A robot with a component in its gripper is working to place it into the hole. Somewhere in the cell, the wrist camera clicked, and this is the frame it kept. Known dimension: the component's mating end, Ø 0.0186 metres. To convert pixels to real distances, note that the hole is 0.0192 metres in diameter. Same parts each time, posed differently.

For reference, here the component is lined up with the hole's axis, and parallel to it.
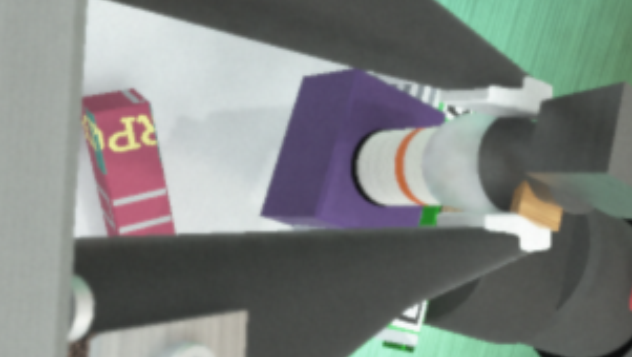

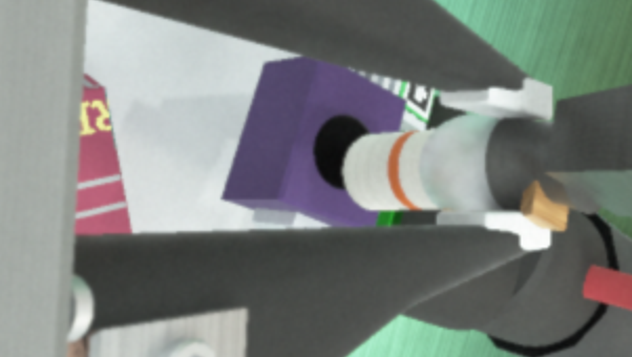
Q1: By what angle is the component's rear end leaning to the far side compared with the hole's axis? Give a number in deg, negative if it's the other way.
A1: 3.9

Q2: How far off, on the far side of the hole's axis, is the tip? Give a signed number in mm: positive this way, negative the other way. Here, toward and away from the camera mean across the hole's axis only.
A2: -2.9
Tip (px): [371, 172]

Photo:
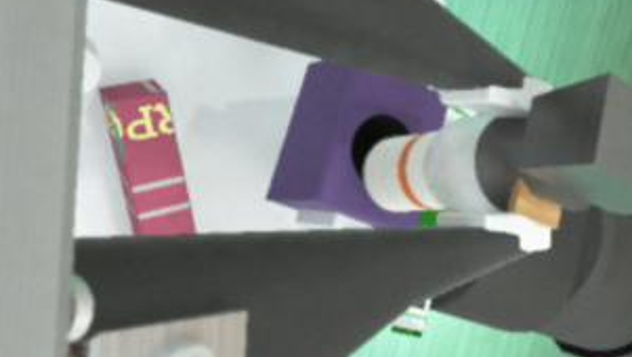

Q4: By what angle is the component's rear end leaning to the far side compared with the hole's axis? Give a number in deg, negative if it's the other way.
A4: 0.2

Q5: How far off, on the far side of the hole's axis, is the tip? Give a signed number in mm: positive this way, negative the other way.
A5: 0.9
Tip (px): [393, 174]

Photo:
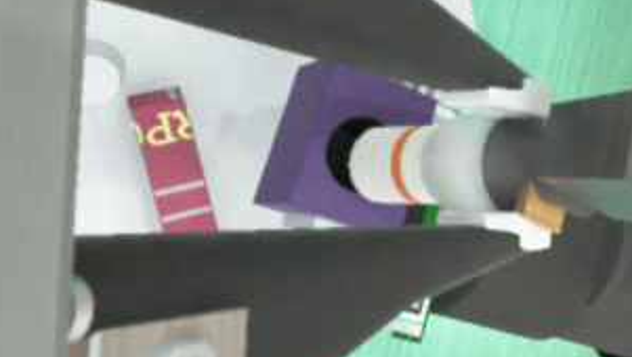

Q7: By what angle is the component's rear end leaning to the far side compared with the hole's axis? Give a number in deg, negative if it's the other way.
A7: 15.1

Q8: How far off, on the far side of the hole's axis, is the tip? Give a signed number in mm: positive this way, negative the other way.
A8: 1.7
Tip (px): [378, 164]

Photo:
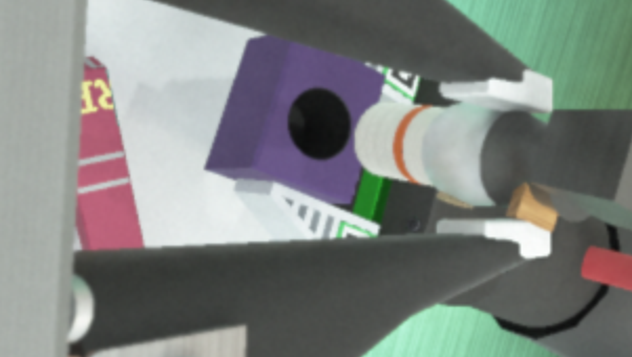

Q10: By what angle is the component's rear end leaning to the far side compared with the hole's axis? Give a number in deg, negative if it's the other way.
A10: 1.3

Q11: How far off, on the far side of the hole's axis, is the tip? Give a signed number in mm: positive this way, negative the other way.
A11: 1.8
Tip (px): [383, 138]

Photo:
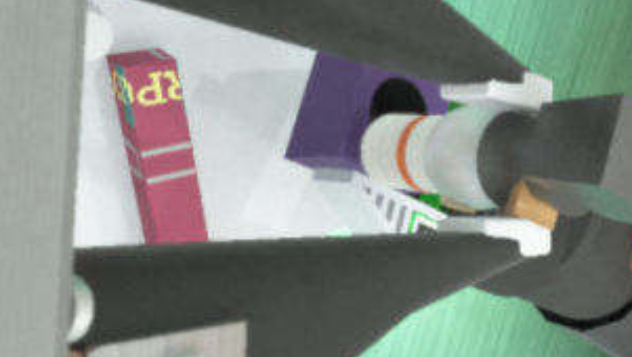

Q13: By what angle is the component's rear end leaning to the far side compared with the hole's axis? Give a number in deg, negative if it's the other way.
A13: -1.8

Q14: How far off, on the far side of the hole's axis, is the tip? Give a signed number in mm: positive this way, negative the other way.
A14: -10.6
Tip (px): [390, 150]

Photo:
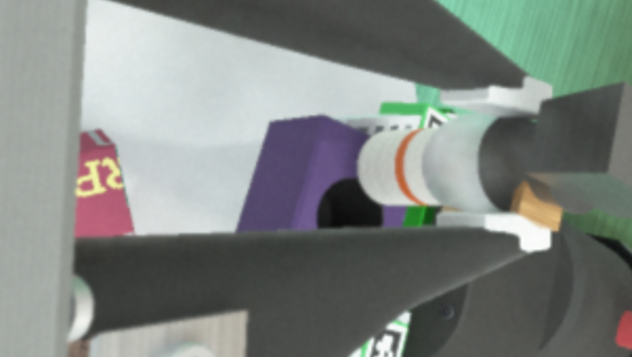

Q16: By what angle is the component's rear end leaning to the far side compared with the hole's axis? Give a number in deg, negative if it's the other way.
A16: 0.0

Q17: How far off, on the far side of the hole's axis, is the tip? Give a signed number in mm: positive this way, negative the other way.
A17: 9.2
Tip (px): [387, 167]

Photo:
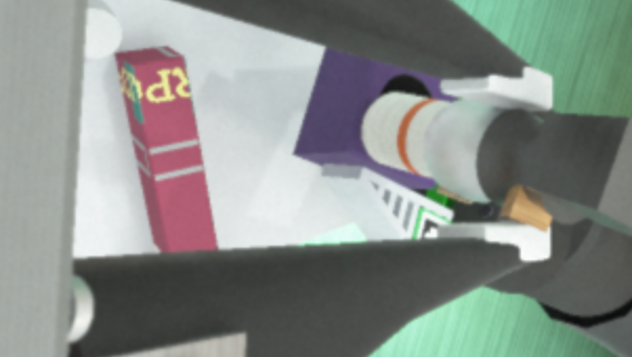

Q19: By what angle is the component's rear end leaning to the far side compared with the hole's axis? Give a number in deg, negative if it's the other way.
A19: -2.6

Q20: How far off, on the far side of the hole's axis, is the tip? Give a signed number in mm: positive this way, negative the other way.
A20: -13.1
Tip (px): [391, 128]
